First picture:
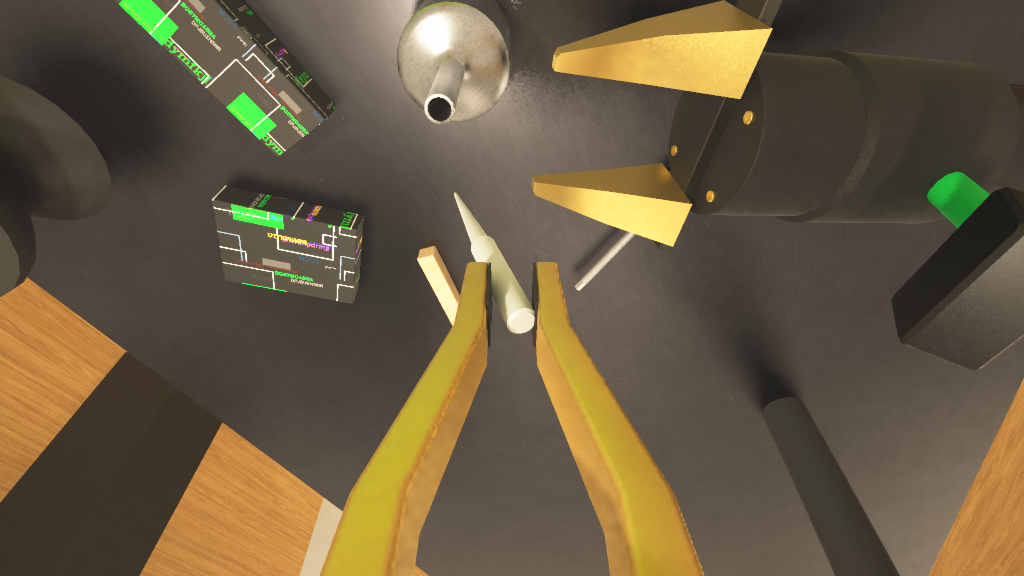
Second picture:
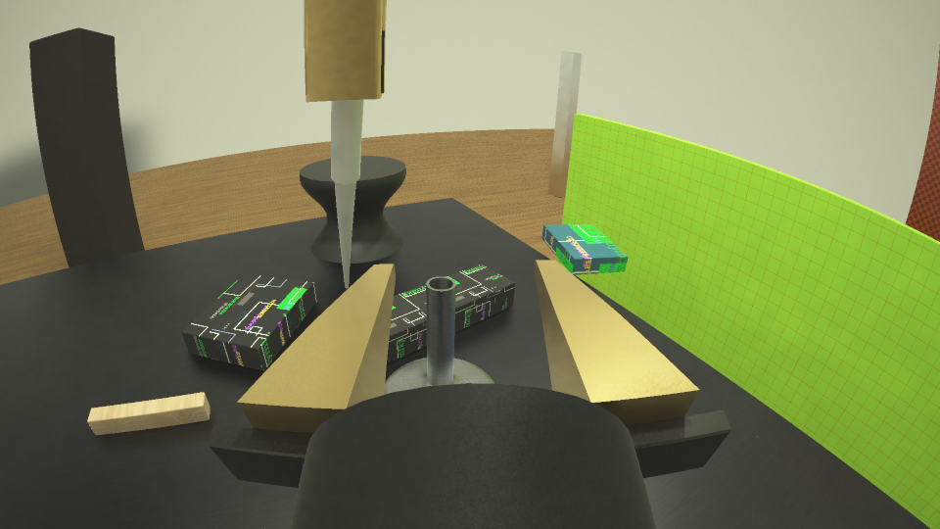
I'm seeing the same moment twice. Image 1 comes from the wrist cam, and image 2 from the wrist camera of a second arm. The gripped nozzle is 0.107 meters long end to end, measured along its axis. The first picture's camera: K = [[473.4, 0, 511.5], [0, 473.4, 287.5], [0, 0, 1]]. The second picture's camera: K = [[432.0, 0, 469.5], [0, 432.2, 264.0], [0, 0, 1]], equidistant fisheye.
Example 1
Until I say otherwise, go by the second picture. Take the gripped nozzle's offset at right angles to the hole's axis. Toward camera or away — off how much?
2.7 mm toward the camera.
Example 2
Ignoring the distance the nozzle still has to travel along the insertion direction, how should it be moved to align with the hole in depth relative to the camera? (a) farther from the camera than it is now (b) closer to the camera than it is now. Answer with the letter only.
a
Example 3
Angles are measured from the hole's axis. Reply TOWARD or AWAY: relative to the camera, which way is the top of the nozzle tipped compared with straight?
TOWARD
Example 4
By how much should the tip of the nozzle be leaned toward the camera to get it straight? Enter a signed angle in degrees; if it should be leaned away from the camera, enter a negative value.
17°
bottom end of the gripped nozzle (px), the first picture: [455, 193]
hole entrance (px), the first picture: [439, 109]
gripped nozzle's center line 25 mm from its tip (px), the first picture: [466, 214]
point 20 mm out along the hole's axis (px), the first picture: [433, 126]
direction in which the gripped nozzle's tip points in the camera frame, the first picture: [-0.30, -0.54, 0.79]
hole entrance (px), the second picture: [441, 283]
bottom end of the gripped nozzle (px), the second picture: [346, 287]
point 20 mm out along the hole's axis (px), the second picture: [441, 242]
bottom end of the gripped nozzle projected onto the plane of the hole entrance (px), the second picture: [347, 290]
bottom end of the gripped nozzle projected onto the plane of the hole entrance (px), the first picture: [455, 192]
